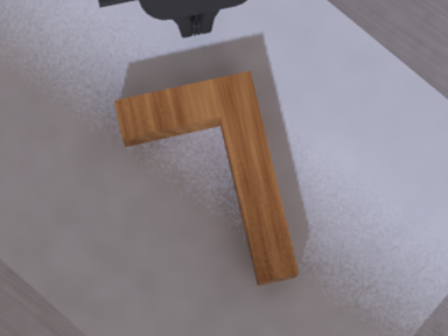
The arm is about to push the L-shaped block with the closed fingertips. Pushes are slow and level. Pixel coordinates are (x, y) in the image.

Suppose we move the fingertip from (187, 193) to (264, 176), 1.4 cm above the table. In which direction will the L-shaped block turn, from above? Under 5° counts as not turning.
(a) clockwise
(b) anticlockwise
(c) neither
b
